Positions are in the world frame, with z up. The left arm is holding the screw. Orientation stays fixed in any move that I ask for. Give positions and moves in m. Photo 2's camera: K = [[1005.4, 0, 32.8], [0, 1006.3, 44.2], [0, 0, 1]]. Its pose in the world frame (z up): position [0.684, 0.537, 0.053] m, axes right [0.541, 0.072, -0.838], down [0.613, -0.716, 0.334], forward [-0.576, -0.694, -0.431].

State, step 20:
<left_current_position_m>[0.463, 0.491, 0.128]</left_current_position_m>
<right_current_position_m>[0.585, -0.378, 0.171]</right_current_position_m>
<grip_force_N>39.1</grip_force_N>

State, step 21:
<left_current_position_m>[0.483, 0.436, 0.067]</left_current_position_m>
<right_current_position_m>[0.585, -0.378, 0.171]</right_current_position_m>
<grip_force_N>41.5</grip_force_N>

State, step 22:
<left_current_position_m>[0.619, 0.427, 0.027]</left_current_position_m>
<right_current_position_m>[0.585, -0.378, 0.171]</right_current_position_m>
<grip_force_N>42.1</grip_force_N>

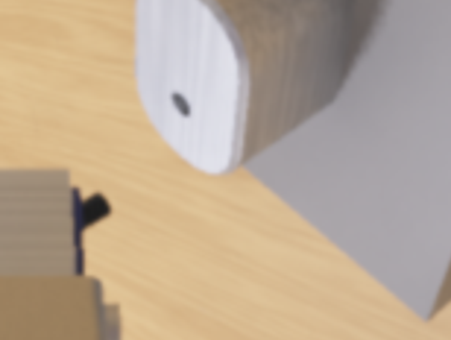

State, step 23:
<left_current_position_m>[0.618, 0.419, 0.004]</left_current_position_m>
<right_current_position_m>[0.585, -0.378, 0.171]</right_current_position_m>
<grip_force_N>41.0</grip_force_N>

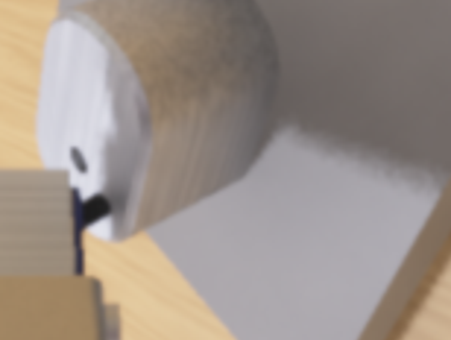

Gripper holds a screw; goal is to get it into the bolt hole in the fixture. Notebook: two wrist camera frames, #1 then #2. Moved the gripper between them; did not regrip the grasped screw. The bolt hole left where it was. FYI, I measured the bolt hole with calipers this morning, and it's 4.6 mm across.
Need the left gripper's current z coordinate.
0.004
